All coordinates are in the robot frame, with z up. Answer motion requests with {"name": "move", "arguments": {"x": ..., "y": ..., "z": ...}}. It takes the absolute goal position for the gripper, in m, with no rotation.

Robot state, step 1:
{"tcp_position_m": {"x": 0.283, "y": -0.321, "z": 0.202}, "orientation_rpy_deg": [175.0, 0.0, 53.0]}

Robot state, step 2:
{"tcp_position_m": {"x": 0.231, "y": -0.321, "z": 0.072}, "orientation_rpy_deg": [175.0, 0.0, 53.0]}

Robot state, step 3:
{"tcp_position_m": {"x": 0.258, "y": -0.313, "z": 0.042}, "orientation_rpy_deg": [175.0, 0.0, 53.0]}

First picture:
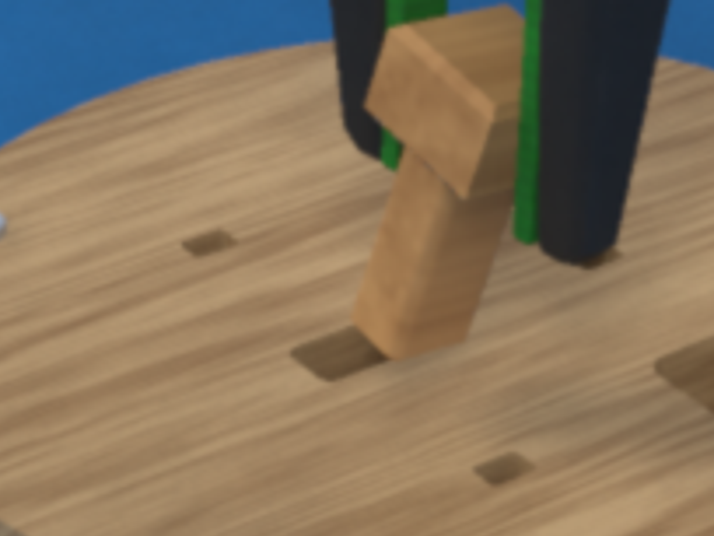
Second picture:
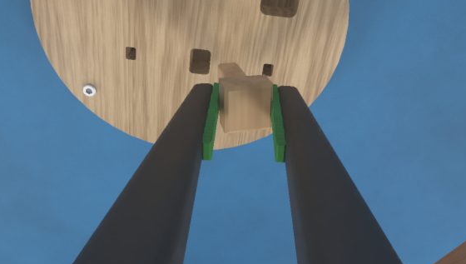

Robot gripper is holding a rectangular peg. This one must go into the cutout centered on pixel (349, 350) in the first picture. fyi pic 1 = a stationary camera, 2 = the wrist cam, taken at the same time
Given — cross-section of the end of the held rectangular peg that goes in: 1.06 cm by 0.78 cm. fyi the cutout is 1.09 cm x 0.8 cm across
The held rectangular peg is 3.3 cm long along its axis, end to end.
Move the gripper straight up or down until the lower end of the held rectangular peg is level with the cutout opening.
{"name": "move", "arguments": {"x": 0.258, "y": -0.313, "z": 0.034}}

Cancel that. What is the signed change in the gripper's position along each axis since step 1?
{"x": -0.025, "y": 0.008, "z": -0.160}
